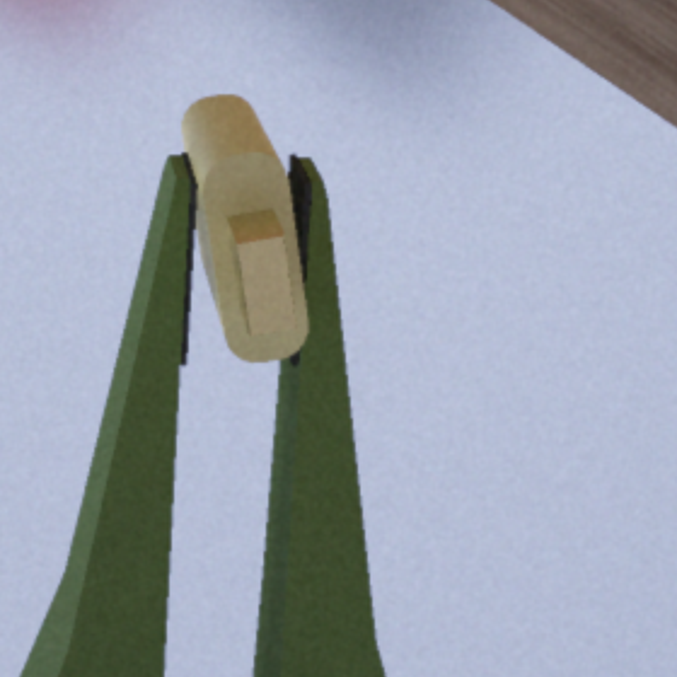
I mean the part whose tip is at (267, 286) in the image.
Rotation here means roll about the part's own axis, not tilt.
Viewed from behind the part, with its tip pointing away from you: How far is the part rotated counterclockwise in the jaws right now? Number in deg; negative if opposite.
-11
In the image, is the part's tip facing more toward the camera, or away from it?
toward
